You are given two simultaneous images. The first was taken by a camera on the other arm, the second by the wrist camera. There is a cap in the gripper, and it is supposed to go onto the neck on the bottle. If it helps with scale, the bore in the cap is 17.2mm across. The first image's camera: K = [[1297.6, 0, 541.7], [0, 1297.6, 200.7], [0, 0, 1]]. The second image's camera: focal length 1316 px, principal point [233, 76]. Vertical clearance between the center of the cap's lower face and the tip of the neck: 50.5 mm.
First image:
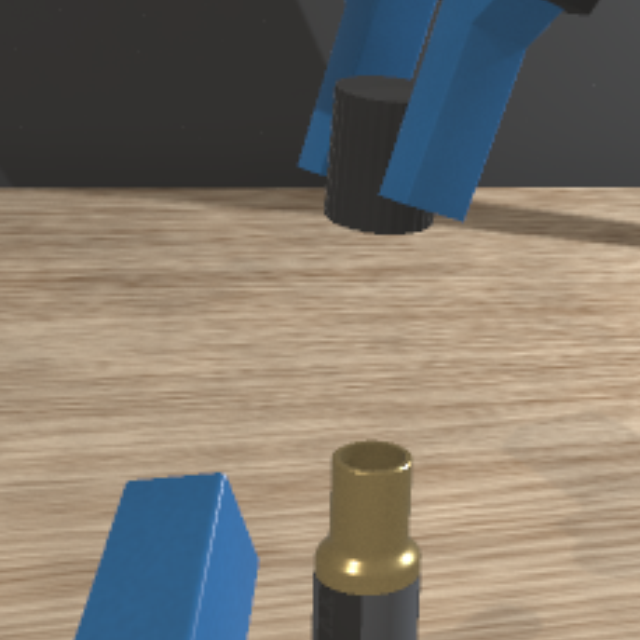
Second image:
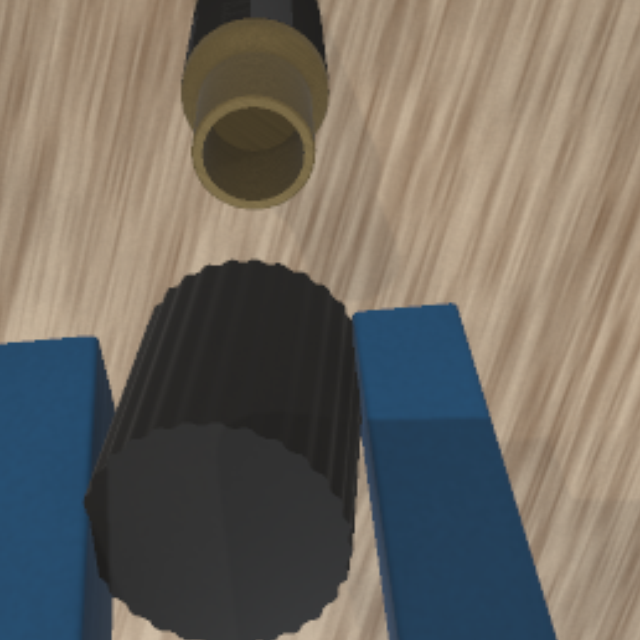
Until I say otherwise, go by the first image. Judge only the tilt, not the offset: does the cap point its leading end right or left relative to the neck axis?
left
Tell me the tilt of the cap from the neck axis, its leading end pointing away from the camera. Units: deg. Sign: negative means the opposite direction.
5
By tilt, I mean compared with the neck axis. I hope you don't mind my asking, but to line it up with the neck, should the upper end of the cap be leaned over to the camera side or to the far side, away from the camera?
Far side
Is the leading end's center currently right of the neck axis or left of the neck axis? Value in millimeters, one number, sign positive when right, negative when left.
-0.8
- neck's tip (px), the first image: [372, 456]
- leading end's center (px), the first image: [379, 216]
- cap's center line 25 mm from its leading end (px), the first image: [391, 93]
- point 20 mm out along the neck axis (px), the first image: [376, 363]
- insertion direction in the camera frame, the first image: [-0.07, 0.97, 0.22]
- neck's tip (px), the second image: [253, 154]
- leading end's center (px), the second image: [253, 358]
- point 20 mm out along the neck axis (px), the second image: [251, 221]
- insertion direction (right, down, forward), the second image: [0.03, -0.34, 0.94]
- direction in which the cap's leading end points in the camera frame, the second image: [0.13, -0.35, 0.93]
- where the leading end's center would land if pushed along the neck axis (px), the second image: [257, 150]
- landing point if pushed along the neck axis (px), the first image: [368, 455]
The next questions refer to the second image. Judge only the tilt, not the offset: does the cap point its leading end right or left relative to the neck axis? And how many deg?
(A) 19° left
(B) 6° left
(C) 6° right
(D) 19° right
C
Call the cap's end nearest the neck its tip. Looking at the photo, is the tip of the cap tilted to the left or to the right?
To the right.
